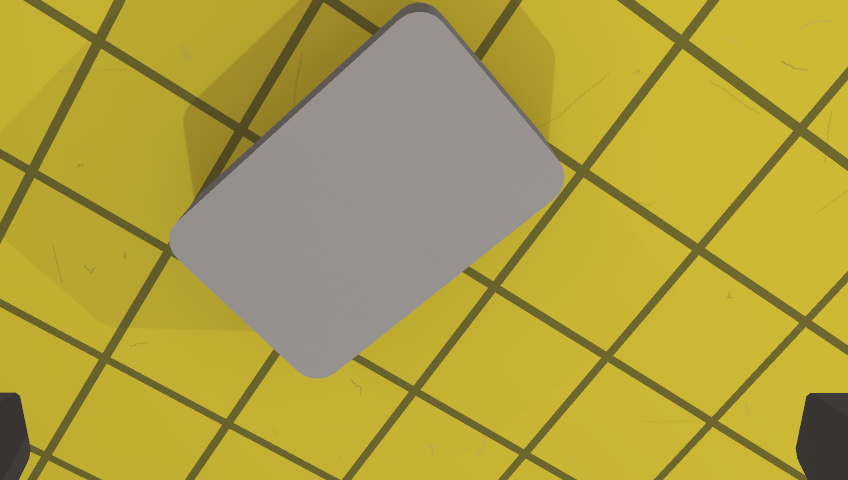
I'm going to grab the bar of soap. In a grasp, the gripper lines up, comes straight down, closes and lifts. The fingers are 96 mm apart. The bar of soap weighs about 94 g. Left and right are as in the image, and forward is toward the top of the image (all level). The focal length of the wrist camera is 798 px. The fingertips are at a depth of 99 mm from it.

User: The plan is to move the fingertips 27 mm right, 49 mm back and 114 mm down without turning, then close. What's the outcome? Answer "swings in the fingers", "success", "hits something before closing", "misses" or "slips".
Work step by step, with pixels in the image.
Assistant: Open fingertips: (339, 338) and (683, 338)
Their height above the table: 8 mm
Way in: a finger hits the bar of soap at (320, 356).
Answer: hits something before closing
